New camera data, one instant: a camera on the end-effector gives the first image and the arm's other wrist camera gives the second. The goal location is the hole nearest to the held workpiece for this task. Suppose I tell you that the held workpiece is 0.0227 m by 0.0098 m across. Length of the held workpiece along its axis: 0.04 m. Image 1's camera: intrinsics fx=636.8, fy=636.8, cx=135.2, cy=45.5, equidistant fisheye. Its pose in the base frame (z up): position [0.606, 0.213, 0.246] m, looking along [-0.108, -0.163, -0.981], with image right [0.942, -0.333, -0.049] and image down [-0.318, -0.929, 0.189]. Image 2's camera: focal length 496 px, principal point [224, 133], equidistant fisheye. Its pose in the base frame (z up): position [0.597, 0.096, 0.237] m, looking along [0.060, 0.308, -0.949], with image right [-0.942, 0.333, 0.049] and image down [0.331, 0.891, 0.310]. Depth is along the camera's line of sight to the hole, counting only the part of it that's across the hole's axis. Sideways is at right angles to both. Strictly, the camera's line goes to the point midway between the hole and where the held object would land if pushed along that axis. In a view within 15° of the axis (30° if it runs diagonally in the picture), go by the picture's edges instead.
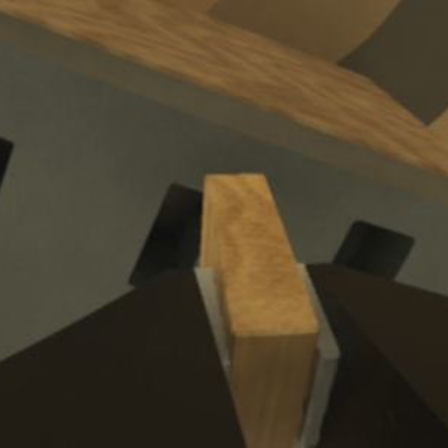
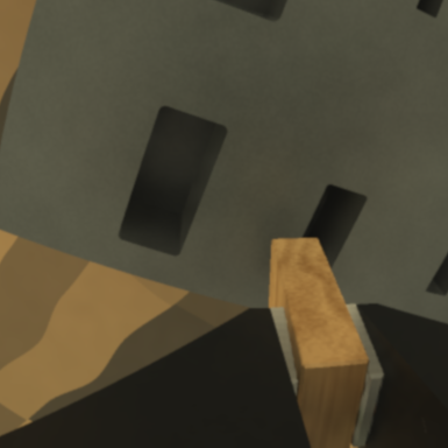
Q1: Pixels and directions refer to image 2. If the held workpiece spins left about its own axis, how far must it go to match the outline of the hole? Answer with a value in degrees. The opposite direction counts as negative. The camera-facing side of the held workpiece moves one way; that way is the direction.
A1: -20
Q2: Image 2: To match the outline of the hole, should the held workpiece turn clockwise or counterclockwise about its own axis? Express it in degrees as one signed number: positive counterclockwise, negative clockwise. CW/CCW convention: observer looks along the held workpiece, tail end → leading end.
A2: -20
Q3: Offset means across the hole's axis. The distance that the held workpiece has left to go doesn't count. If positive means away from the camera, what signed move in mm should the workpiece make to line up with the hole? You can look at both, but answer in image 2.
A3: -3.1 mm
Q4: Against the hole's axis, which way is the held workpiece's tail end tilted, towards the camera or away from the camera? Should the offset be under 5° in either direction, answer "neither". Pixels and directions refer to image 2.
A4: neither
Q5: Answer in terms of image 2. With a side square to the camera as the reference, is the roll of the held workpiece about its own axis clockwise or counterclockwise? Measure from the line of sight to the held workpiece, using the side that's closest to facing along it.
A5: Clockwise
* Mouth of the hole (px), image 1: [174, 244]
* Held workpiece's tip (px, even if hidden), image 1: [230, 233]
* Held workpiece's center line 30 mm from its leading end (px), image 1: [255, 350]
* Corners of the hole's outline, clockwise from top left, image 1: [171, 181], [225, 200], [177, 300], [126, 284]
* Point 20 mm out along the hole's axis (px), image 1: [175, 304]
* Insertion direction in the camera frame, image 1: [0.05, -0.19, 0.98]
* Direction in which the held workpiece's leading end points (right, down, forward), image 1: [0.02, -0.25, 0.97]
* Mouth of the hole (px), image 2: [326, 234]
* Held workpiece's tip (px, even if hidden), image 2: [291, 283]
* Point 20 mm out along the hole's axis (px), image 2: [350, 284]
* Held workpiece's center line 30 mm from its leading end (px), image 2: [316, 376]
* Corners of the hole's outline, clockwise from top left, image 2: [328, 183], [368, 196], [325, 279], [286, 269]
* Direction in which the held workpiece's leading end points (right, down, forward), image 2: [-0.02, -0.25, 0.97]
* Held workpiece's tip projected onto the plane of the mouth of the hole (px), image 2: [285, 262]
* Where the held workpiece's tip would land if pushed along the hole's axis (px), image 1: [226, 210]
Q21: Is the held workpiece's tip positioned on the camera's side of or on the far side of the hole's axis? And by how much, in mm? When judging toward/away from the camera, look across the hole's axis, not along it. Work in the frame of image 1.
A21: Camera's side, 5.8 mm
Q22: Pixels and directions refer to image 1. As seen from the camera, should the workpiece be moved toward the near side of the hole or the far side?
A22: far
